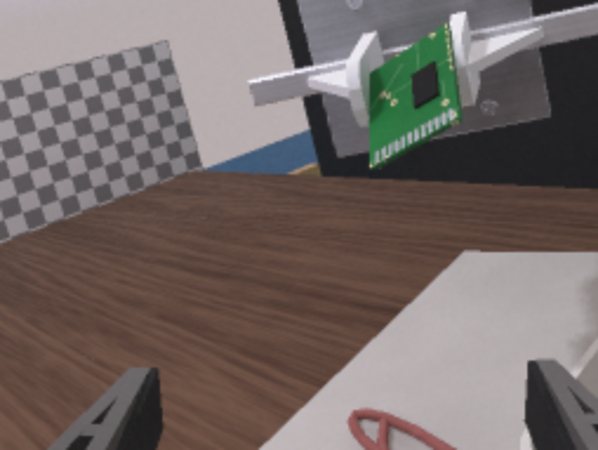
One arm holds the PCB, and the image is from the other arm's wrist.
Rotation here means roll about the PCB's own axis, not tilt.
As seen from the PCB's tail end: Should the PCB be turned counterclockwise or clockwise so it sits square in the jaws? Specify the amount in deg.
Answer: counterclockwise, 25.8°
